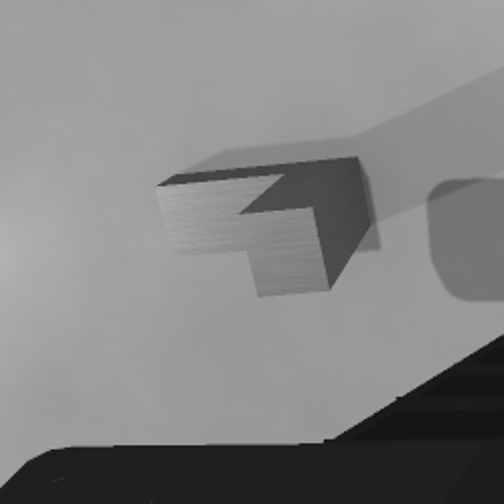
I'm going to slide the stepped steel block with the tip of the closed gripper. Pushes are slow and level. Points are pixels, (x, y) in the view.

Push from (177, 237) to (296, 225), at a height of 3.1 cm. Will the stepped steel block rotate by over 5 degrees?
No
